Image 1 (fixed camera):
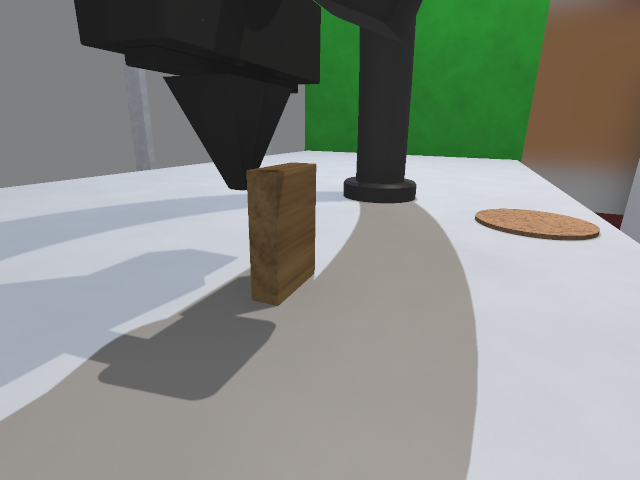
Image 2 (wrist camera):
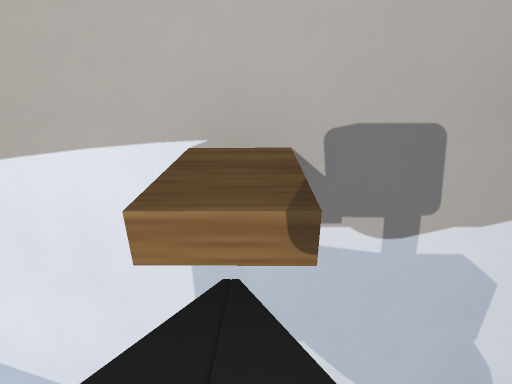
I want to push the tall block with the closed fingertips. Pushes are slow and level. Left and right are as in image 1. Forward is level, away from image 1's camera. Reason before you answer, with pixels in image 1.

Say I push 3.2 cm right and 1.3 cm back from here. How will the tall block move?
Center of mass: (285, 229)
Path: (239, 189) to (300, 195)
The push is 5.0 cm up, and the edge of the base is 0.7 cm past the center of mass.
Tipping takes table friction over about 0.1, and most tables have more.
Answer: It starts to tip over.
